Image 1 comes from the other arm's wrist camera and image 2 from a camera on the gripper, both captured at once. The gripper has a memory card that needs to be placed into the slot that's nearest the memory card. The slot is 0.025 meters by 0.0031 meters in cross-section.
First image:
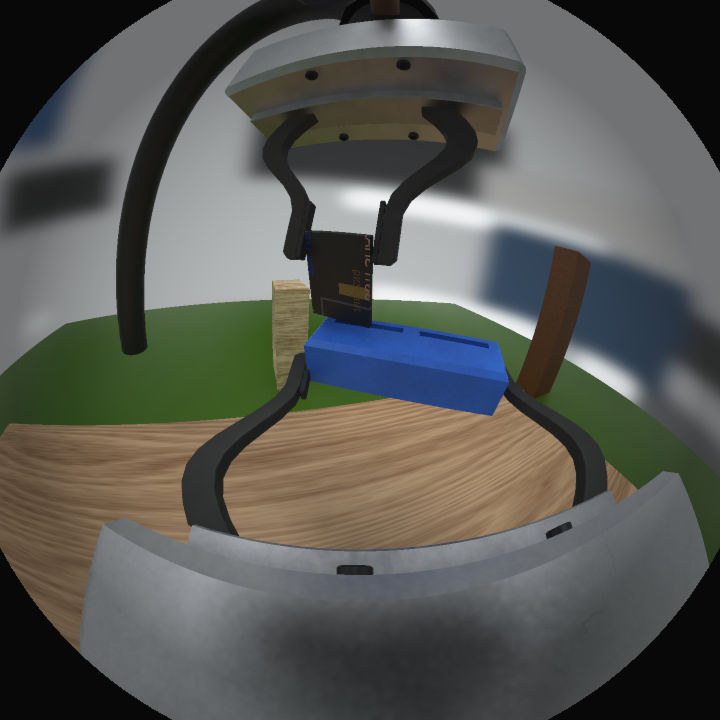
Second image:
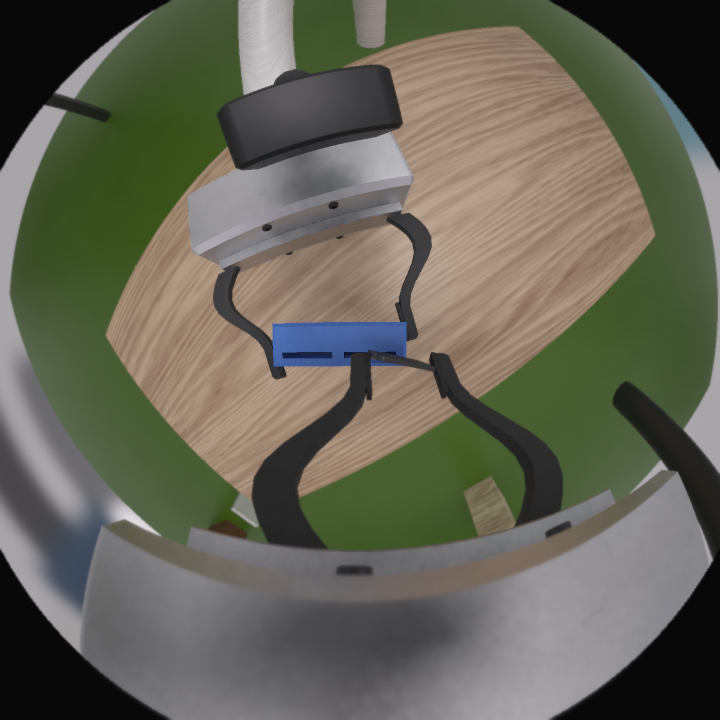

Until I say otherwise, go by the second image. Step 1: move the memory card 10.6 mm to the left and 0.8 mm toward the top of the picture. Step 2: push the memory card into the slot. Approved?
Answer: Not yet. Swing the memory card's rear end 3 degrees toward the bottom of the picture, pivoting on its leading end. Turn it 12 degrees anticlockwise, as seen from its rear end. Then make that move, and push it straight in.

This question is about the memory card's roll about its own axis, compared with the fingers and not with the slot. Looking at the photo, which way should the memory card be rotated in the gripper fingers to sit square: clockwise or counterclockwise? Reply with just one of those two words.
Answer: counterclockwise
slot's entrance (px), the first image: (368, 325)
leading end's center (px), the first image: (340, 319)
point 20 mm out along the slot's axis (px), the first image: (369, 270)
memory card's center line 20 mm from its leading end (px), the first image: (338, 267)
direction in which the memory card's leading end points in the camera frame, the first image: [0.01, 0.76, 0.65]
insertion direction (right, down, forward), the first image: [-0.01, 0.79, 0.61]
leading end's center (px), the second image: (392, 356)
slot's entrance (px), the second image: (370, 354)
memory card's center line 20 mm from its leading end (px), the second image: (398, 360)
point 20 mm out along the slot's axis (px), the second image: (372, 360)
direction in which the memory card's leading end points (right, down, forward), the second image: [0.00, -0.08, 1.00]
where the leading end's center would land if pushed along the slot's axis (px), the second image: (392, 356)
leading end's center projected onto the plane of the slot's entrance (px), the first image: (340, 319)
